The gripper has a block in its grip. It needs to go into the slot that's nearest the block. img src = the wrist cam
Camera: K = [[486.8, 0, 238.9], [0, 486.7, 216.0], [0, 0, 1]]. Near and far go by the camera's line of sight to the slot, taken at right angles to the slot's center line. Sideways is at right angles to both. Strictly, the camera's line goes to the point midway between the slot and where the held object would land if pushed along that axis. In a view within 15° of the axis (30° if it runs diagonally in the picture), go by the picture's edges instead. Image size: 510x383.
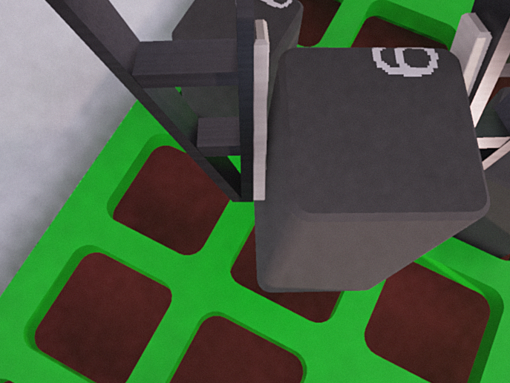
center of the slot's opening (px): (298, 252)
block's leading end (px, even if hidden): (312, 234)
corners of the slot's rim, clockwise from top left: (273, 183), (372, 230), (327, 329), (222, 276)
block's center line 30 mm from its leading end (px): (358, 162)
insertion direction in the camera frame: [-0.01, 0.34, 0.94]
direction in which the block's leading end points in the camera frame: [-0.05, 0.33, 0.94]
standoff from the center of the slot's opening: 18 mm
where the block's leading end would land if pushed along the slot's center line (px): (300, 260)
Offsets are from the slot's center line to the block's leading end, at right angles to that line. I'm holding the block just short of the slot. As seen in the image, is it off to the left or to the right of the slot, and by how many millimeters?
To the right, 1 mm
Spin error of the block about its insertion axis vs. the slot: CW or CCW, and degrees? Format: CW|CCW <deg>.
CCW 29
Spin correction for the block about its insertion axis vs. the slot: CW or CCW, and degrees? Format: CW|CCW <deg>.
CW 29
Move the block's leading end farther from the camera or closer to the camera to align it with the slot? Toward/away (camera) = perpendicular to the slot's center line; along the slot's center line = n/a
farther
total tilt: 2 degrees
